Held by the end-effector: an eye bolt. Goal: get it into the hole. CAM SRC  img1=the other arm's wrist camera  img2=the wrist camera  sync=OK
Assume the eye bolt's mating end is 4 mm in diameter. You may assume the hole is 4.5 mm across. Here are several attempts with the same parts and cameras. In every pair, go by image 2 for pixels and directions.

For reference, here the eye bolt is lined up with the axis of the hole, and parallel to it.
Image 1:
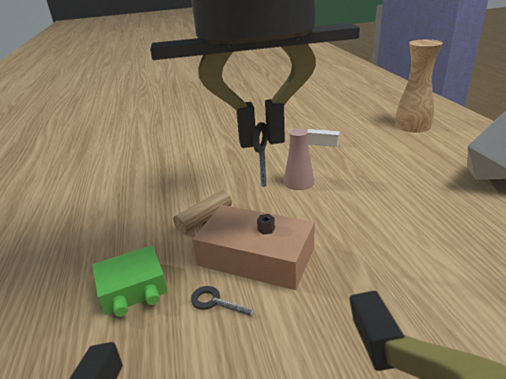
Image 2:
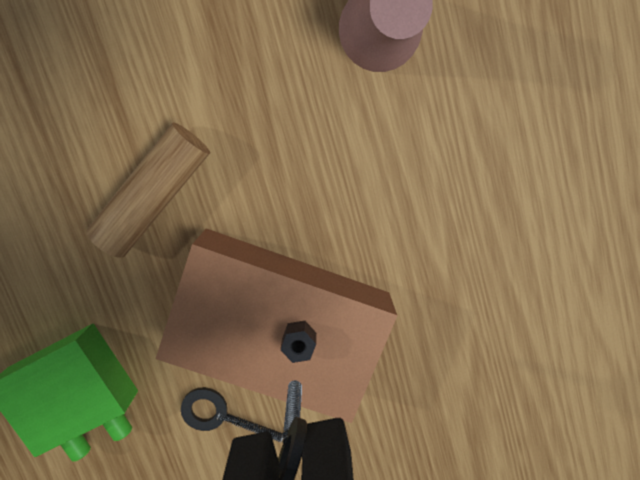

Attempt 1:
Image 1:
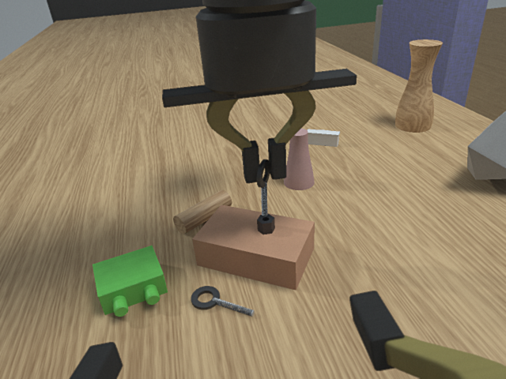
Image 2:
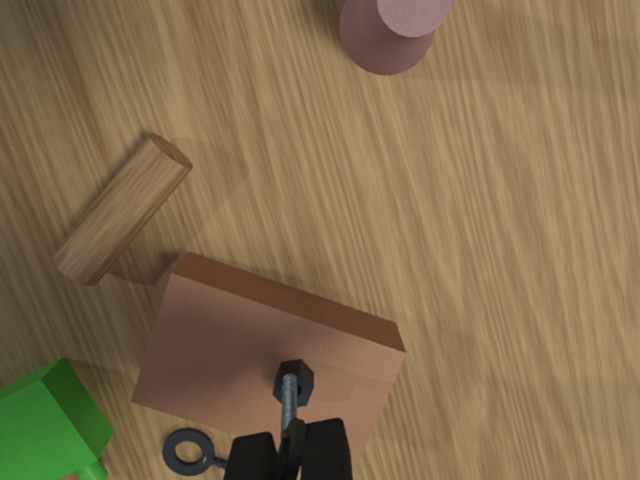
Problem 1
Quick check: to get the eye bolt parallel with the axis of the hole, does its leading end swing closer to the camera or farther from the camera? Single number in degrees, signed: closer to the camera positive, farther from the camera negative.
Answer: -4
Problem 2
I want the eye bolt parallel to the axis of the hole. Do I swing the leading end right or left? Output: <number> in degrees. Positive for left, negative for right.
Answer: -2
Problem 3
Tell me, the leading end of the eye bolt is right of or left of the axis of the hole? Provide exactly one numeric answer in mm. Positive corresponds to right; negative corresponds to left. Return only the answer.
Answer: -1.1
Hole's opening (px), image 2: [293, 391]
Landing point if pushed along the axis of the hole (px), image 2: [290, 378]
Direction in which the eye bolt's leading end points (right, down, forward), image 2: [-0.04, -0.31, 0.95]
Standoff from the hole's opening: 0.6 mm

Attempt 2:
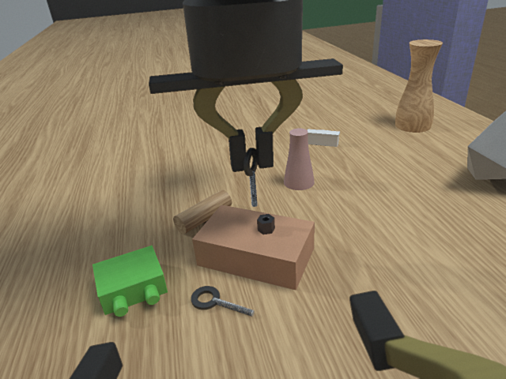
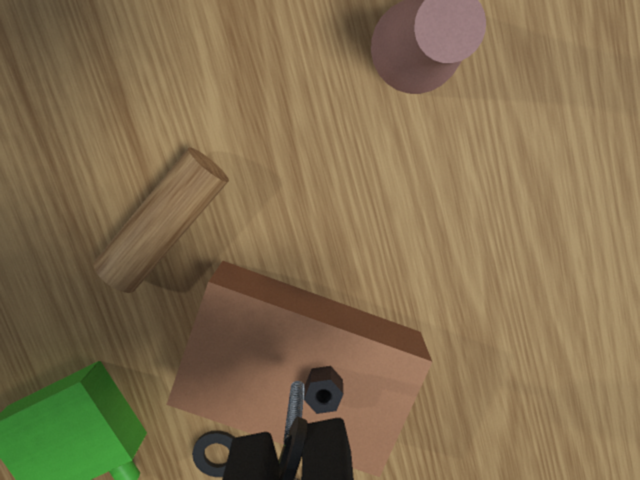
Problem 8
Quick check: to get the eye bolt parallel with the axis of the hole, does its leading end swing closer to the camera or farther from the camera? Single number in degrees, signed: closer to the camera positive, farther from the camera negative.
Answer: 0
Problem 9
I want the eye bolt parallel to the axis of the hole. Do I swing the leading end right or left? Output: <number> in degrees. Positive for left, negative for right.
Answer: 0
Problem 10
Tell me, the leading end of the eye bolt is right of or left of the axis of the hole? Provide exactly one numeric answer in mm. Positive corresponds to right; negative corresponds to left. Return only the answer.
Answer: -7.6
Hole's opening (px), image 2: [323, 397]
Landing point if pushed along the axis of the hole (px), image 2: [298, 376]
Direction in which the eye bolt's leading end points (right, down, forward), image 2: [0.02, -0.24, 0.97]
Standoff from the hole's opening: 6.3 mm

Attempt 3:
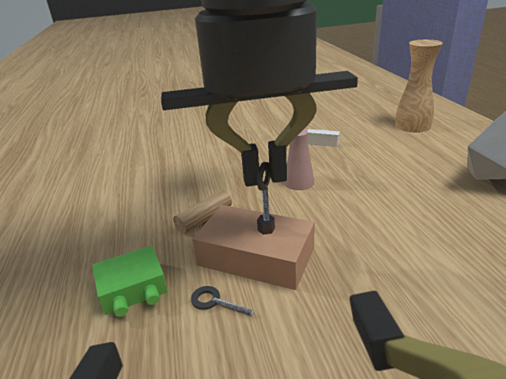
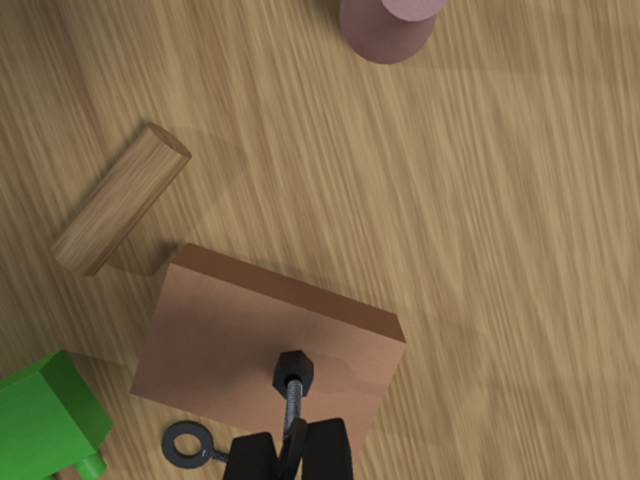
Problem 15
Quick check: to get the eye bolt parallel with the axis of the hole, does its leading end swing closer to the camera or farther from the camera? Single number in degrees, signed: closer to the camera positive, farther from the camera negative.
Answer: 0
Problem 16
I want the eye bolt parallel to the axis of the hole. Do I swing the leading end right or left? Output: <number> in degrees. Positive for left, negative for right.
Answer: 0
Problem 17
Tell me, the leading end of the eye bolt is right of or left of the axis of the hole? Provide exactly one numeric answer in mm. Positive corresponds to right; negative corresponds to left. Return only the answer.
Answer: +0.8
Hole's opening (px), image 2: [292, 381]
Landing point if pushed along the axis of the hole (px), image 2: [295, 385]
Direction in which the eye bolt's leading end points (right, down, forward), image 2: [0.00, -0.24, 0.97]
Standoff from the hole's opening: 0.2 mm

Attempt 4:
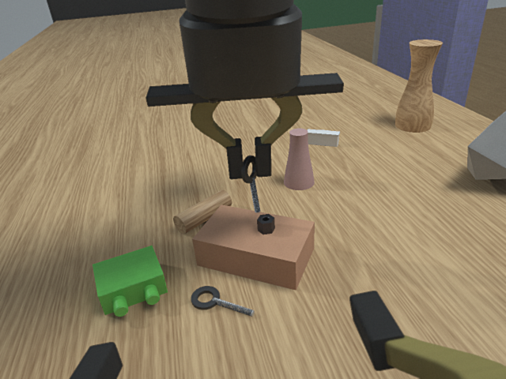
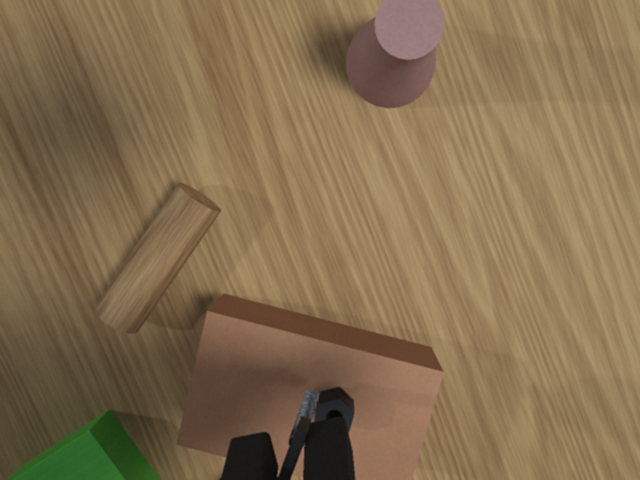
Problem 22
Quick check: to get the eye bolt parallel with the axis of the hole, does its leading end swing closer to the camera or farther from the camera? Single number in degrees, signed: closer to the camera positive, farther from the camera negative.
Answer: -2
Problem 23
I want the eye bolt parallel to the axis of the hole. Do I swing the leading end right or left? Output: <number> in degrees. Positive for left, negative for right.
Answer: +5
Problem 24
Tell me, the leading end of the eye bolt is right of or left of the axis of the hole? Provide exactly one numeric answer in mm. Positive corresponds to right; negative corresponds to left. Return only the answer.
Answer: -6.8
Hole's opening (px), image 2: [334, 418]
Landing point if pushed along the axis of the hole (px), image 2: [311, 394]
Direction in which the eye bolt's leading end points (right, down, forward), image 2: [0.12, -0.15, 0.98]
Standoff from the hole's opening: 0.8 mm
